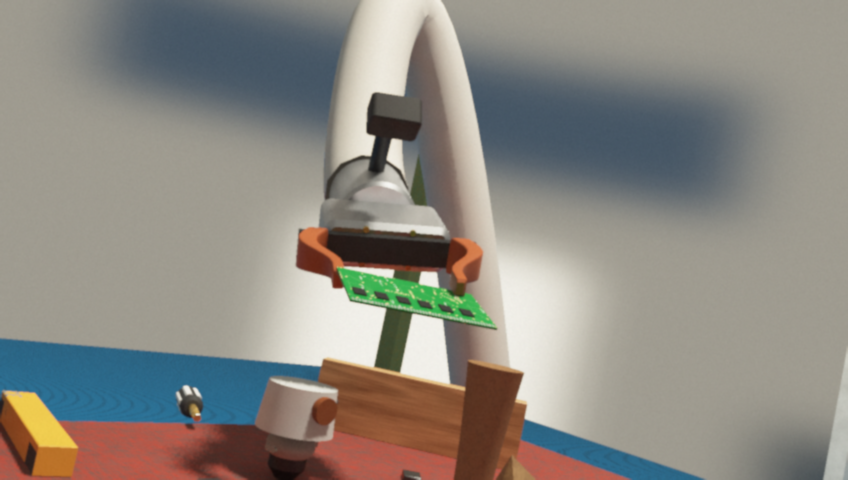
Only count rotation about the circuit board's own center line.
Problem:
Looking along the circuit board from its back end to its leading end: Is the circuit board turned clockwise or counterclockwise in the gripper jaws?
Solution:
counterclockwise

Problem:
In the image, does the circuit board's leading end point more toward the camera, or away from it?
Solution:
toward

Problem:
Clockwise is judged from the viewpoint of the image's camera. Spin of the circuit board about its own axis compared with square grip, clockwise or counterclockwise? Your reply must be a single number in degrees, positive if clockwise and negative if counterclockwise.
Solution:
+10

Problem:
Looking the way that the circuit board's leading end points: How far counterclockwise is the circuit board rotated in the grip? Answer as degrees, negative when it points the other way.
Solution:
+10

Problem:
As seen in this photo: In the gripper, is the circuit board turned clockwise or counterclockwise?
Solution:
clockwise
